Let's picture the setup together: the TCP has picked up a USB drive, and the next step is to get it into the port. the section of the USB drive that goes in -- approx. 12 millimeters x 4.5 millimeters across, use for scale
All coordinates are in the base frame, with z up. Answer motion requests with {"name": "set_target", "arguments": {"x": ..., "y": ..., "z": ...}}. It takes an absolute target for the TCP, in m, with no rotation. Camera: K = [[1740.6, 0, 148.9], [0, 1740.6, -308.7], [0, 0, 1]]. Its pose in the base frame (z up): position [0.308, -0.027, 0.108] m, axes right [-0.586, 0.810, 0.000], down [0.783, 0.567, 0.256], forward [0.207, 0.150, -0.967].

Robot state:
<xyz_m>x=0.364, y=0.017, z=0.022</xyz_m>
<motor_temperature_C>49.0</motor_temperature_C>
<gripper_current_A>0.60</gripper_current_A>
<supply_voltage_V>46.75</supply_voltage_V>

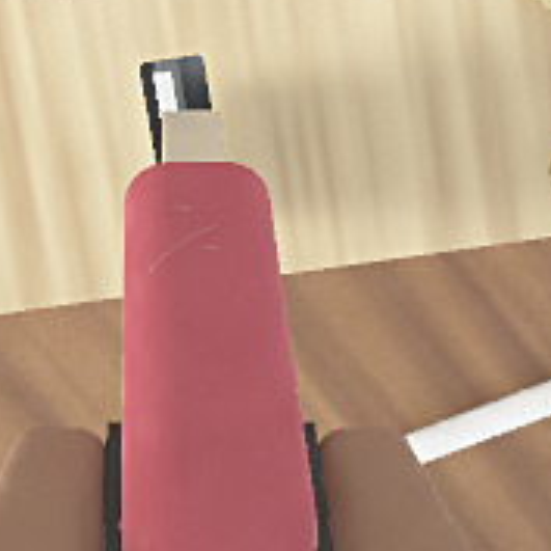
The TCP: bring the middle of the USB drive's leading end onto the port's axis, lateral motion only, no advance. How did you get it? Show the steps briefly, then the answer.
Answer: Now at x=0.364, y=0.017, z=0.022
Move by x=-0.001, y=-0.002, z=0.000
x: 0.364 - 0.001 = 0.363
y: 0.017 - 0.002 = 0.015
z: 0.022 + 0.000 = 0.022
Final answer: {"name": "set_target", "arguments": {"x": 0.363, "y": 0.015, "z": 0.022}}

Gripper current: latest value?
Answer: 0.60 A
